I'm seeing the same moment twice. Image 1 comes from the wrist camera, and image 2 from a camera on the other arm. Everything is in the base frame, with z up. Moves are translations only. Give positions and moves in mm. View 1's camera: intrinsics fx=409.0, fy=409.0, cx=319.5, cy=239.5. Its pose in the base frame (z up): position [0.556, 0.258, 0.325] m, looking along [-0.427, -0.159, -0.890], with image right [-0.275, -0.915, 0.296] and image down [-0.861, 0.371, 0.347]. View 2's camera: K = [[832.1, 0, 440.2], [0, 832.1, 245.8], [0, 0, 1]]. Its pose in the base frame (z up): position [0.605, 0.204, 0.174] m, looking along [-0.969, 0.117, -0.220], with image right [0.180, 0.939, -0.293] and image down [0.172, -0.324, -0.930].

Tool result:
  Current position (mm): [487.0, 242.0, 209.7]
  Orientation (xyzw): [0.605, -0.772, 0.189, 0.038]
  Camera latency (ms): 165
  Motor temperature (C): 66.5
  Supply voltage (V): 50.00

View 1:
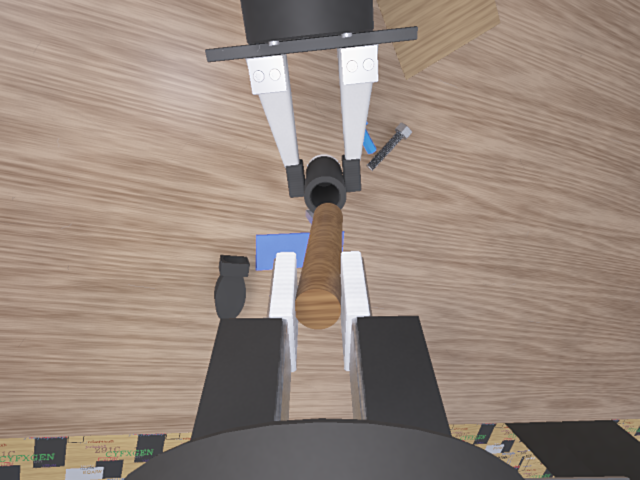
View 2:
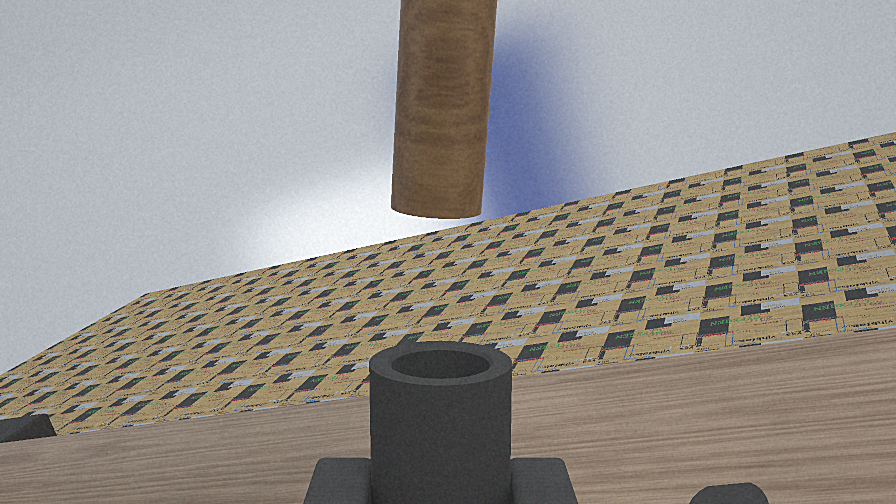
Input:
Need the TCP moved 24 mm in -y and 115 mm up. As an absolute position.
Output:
[487.0, 218.0, 324.7]
